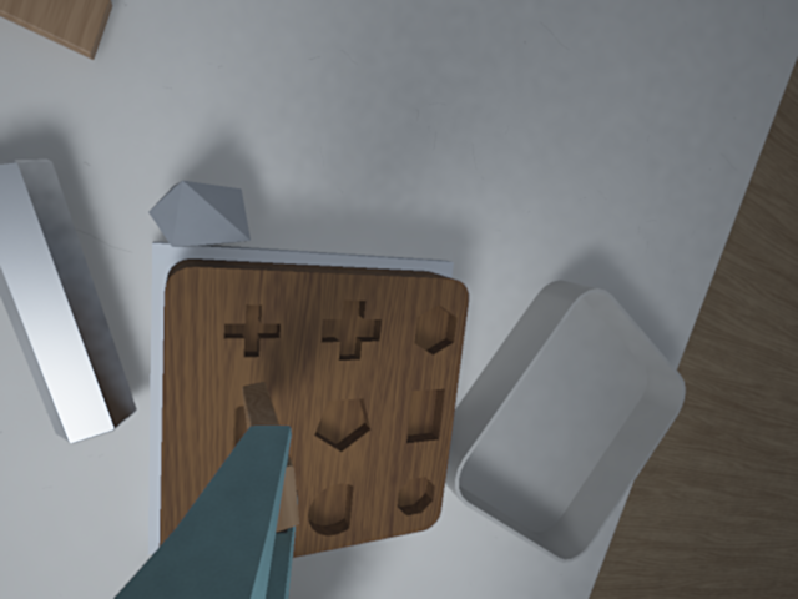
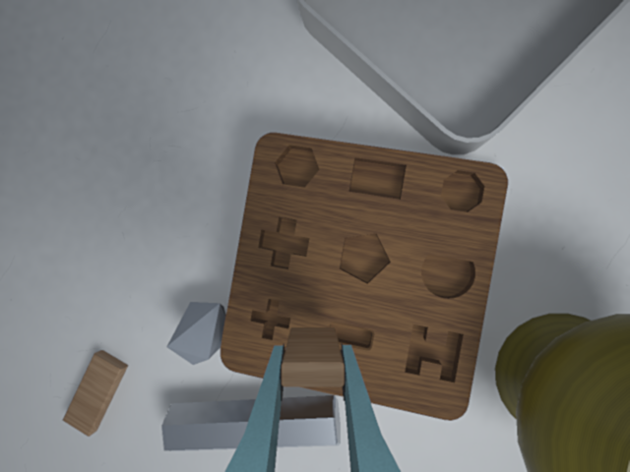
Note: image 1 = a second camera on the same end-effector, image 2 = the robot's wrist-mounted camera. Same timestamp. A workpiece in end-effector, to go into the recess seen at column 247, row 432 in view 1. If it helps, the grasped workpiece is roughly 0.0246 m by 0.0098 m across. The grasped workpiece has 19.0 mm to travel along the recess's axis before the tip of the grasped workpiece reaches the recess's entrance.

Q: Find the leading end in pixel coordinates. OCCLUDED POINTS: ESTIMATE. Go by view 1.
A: (257, 408)

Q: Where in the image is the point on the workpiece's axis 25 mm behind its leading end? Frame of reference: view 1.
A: (266, 443)

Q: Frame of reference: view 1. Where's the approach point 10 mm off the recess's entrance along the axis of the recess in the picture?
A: (250, 442)

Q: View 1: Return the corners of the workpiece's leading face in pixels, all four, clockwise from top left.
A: (241, 385), (265, 381), (271, 430), (248, 435)

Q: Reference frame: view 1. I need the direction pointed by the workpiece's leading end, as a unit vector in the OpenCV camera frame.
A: [-0.40, -0.33, 0.86]

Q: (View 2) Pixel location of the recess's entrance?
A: (349, 336)

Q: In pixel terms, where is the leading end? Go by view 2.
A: (312, 336)

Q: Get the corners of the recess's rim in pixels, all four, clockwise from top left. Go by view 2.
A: (330, 322), (372, 331), (369, 349), (327, 340)

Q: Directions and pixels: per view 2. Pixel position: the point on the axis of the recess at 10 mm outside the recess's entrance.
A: (349, 340)

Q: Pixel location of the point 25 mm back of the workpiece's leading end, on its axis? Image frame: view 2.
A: (312, 350)

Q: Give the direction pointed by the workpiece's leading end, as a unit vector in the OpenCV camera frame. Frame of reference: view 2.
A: [-0.01, 0.00, 1.00]

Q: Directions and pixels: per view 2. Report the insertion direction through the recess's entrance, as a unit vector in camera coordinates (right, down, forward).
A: [0.13, 0.01, 0.99]

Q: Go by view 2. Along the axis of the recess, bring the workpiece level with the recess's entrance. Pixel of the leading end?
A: (317, 328)

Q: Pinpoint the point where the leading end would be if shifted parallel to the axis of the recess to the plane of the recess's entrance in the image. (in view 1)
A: (251, 392)

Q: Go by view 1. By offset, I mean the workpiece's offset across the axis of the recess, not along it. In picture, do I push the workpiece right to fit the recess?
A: No

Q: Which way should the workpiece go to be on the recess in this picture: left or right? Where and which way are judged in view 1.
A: left

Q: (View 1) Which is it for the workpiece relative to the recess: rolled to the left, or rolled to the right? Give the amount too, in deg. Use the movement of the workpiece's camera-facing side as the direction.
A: 9.9° left

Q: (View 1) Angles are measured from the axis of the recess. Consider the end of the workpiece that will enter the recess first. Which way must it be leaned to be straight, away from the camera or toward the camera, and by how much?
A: Away from the camera, 7.5°

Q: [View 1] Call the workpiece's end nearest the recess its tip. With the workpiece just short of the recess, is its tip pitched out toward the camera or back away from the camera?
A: Out toward the camera

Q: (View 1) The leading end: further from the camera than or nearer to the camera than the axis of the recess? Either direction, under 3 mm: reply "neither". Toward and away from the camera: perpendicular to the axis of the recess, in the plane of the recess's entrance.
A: nearer
